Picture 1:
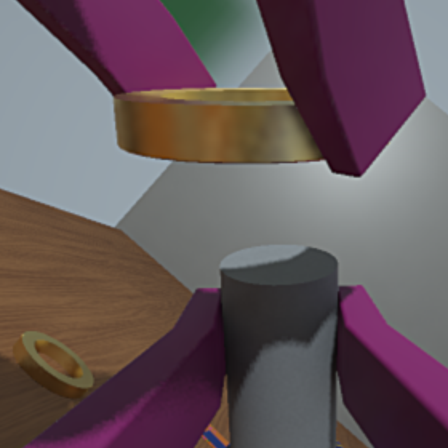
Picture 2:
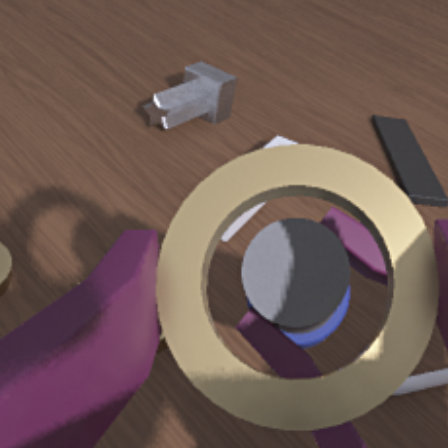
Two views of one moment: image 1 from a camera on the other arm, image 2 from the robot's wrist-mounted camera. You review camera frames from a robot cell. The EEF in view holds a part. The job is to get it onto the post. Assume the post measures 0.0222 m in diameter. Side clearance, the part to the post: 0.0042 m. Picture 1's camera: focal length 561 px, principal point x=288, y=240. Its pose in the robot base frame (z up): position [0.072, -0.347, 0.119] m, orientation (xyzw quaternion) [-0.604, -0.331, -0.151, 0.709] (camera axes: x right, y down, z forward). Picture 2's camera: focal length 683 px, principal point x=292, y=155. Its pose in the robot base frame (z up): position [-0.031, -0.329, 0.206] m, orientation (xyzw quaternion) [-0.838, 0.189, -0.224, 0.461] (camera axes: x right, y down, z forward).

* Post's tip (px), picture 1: x=279, y=262
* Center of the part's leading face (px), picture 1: x=255, y=140
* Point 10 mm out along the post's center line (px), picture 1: x=277, y=211
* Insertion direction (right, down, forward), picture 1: [0.02, 0.95, 0.30]
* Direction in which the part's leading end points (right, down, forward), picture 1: [0.00, 0.95, 0.31]
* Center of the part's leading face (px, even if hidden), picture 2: x=297, y=284
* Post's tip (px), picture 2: x=295, y=271
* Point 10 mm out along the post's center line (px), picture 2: x=295, y=264
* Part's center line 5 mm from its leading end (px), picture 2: x=297, y=280
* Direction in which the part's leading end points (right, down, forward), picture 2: [0.00, 0.29, 0.96]
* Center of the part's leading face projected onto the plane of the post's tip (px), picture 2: x=298, y=296
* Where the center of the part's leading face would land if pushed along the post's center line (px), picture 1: x=259, y=269

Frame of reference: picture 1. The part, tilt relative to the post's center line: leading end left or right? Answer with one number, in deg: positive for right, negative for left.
-1

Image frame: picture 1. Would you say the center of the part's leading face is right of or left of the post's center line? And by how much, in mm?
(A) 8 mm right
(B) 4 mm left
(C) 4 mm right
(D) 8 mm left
B

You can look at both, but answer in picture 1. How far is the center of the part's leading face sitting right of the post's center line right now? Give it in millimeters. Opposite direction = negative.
-4

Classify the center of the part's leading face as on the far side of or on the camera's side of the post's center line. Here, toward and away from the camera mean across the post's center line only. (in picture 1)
Camera's side

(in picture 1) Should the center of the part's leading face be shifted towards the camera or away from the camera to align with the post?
Away

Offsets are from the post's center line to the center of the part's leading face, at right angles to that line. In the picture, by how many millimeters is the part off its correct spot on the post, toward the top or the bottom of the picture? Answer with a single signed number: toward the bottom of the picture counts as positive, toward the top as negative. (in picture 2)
+5 mm
